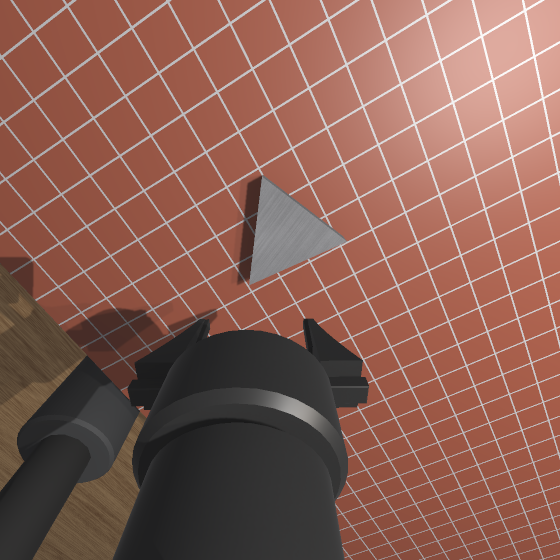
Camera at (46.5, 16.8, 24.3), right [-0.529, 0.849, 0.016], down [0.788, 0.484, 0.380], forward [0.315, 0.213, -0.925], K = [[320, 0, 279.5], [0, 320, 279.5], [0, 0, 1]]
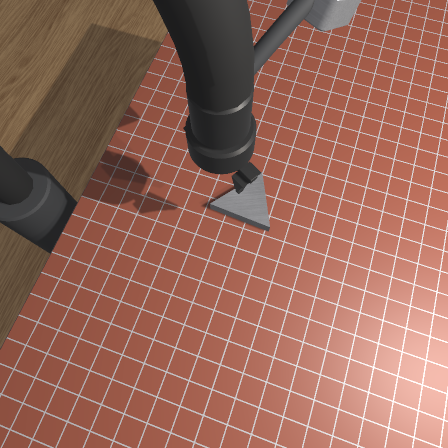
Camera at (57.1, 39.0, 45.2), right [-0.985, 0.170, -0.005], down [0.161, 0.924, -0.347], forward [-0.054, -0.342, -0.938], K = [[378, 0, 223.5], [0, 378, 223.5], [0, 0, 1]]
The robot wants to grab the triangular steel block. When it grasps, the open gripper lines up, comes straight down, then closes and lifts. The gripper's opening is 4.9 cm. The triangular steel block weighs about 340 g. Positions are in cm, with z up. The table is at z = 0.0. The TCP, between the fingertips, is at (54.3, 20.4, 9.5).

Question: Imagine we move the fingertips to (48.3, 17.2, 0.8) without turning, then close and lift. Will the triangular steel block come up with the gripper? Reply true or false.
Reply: false
